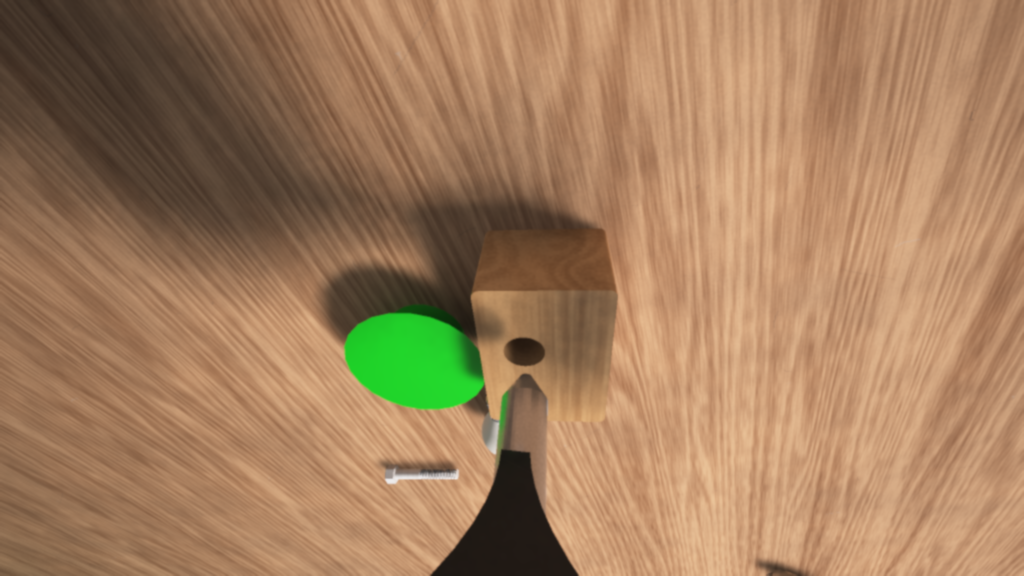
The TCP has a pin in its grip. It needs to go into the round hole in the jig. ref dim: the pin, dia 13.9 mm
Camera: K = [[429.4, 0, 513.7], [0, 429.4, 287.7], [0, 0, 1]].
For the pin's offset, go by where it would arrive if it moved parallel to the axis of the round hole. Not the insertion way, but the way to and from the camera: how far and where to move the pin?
3.1 mm farther from the camera
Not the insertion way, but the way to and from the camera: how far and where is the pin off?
3.1 mm too close to the camera
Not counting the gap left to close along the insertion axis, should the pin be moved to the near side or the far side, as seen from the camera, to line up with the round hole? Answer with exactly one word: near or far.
far
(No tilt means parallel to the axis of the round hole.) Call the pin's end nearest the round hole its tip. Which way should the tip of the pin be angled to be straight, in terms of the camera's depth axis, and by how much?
Away from the camera, 6°
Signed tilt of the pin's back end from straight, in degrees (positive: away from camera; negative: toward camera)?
+6°
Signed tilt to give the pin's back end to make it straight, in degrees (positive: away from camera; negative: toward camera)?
-6°
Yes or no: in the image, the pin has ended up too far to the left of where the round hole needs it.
No
